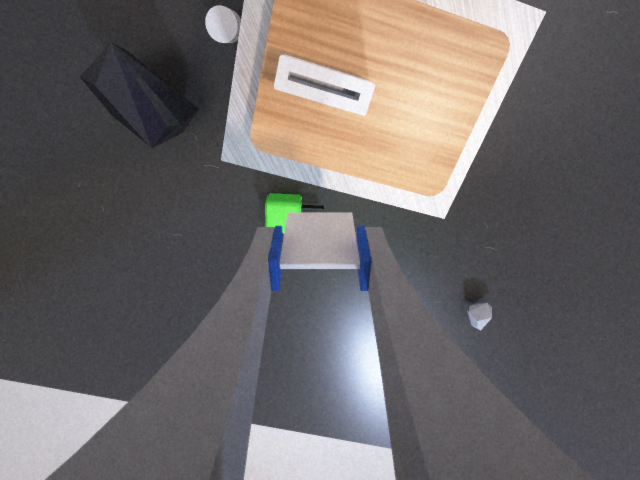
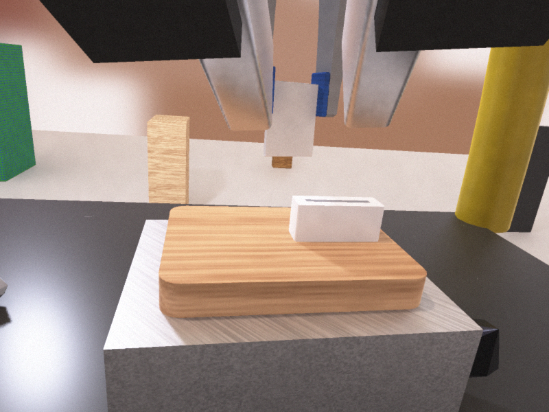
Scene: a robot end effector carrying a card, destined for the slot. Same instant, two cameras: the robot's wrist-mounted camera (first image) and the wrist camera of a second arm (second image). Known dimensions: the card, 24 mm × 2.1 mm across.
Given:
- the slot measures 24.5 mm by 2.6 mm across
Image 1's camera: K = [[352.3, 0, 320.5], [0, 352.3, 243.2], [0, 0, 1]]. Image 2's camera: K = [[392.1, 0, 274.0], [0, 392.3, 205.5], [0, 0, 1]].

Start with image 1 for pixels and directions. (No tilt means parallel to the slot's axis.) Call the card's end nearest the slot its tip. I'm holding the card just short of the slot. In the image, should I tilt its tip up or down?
Down

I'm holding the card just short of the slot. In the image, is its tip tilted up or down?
Up

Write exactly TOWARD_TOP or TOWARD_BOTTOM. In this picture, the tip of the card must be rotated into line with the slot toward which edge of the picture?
TOWARD_BOTTOM

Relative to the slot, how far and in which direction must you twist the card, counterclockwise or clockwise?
Twist it 16° clockwise.

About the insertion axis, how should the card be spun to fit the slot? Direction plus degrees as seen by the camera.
CW 16°

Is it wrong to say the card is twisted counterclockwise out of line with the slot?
No

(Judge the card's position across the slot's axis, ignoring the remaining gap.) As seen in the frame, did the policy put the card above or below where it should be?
Below

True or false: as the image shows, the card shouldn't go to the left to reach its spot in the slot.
True

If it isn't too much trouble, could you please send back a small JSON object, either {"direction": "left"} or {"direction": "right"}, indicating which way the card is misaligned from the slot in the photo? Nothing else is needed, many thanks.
{"direction": "left"}
